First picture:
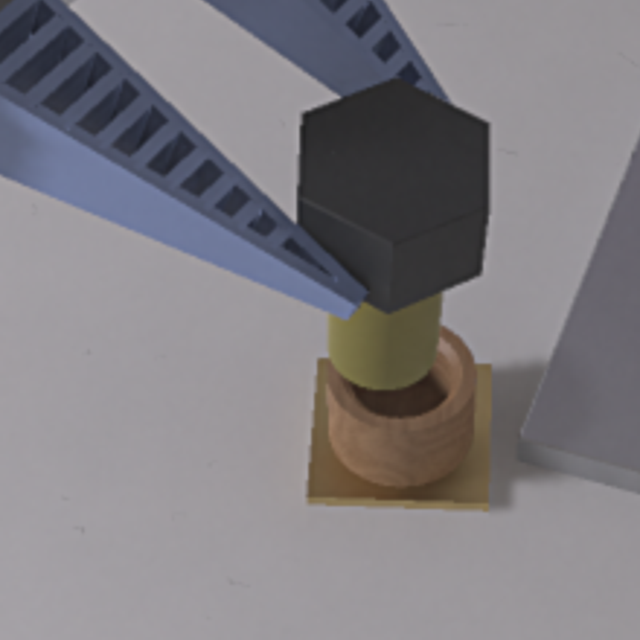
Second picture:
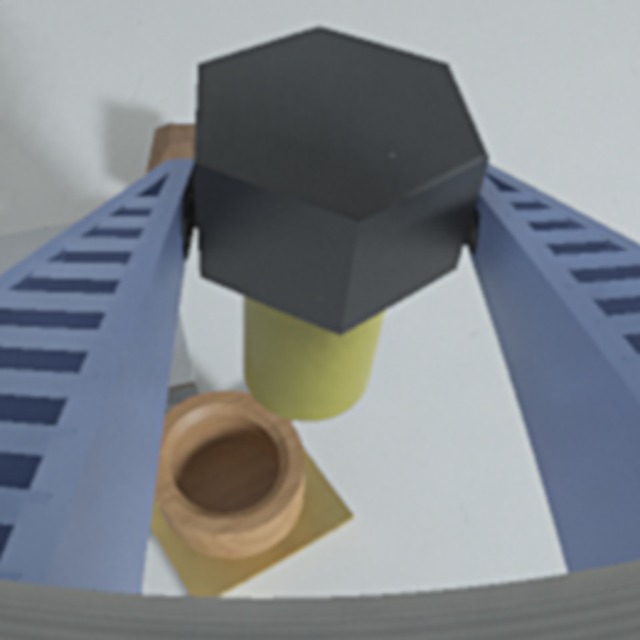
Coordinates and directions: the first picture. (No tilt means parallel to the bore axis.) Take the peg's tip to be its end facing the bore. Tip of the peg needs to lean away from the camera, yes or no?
No

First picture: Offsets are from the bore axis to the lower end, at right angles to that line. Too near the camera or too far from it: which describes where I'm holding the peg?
Too near the camera.

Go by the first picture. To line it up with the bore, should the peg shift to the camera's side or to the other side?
the other side

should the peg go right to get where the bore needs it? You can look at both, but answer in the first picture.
yes

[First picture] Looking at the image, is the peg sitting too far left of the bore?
Yes

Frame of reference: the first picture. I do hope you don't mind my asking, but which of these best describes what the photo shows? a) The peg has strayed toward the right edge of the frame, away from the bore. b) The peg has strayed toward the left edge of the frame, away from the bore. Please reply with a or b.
b

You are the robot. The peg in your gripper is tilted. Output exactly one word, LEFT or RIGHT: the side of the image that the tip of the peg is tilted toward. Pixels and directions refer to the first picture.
LEFT

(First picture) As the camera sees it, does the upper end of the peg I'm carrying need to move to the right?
No

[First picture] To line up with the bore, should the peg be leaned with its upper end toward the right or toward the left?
Its upper end should be leaned toward the left.
